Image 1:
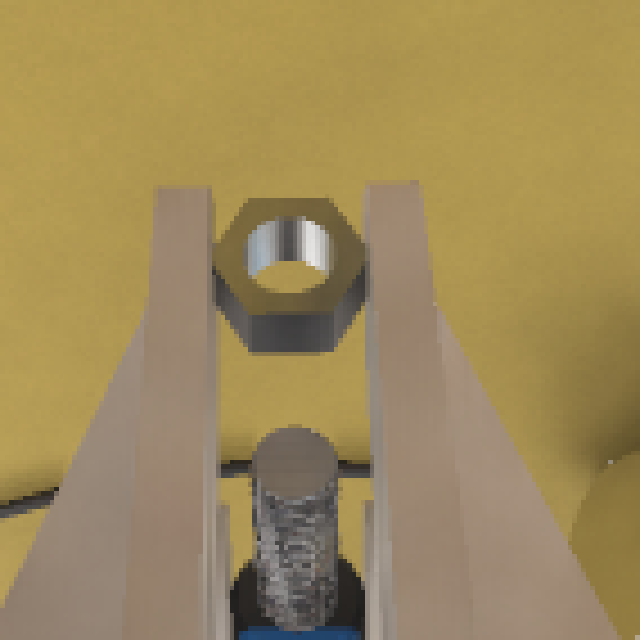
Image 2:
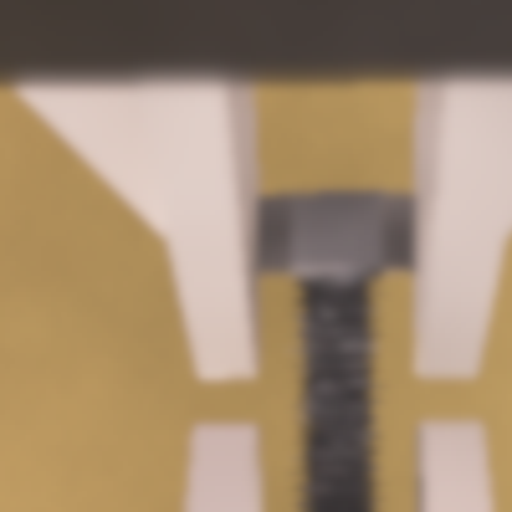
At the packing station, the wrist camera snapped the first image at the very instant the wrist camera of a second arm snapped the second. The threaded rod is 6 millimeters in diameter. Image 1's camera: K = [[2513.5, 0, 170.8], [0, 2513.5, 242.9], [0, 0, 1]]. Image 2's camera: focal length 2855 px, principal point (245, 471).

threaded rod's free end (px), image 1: (294, 462)
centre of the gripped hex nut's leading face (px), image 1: (290, 297)
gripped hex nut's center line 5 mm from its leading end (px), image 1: (289, 255)
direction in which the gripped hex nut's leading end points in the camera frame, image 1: [0.06, 0.58, 0.81]
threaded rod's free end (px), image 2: (336, 268)
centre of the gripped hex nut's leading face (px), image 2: (336, 274)
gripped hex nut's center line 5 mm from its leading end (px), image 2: (336, 197)
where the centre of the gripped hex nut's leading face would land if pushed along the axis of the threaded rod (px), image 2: (336, 276)
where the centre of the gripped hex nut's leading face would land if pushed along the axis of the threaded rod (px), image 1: (290, 299)
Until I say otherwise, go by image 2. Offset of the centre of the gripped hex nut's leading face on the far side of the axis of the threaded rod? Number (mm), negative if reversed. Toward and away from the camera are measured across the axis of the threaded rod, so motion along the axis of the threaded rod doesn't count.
13.1
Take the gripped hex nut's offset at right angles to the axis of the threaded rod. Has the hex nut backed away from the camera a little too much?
Yes
